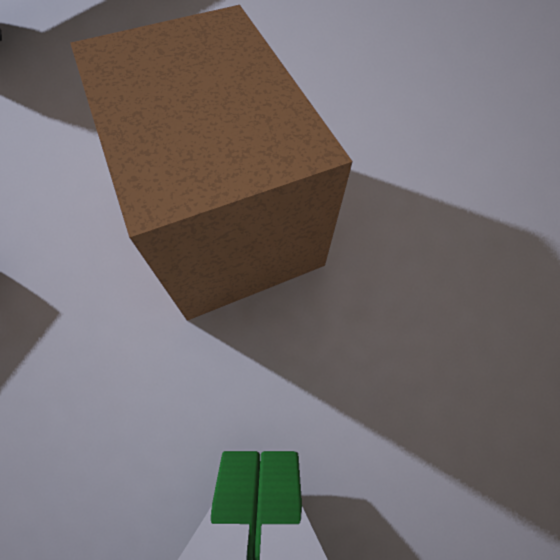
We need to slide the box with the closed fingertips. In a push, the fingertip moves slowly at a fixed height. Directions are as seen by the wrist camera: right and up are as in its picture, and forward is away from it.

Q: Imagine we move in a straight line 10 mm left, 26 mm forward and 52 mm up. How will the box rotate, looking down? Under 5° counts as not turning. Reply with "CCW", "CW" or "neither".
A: neither
